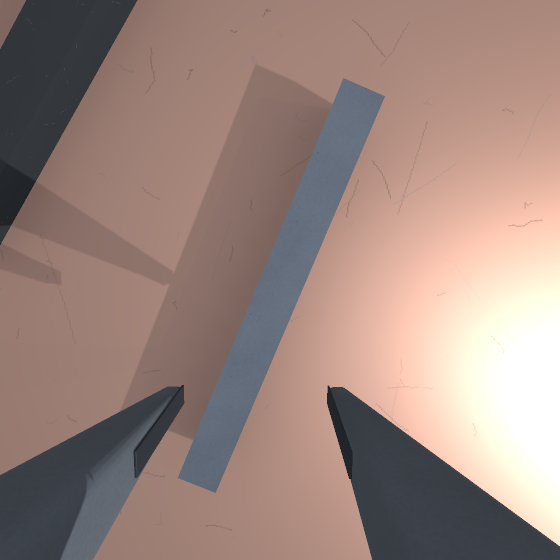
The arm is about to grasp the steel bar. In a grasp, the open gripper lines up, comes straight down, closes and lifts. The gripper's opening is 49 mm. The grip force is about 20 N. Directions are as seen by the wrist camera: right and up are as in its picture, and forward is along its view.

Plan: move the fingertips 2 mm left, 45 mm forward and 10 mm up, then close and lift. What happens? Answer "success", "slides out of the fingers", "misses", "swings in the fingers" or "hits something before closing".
swings in the fingers

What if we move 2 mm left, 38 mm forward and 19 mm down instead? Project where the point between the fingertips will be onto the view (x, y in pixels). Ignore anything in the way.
(256, 408)

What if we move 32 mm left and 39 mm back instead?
(104, 452)

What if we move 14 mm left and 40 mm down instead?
(216, 510)

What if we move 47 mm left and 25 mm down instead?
(119, 468)

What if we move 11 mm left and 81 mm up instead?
(223, 157)

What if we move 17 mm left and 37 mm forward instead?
(223, 367)

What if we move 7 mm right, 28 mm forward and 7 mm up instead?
(277, 356)
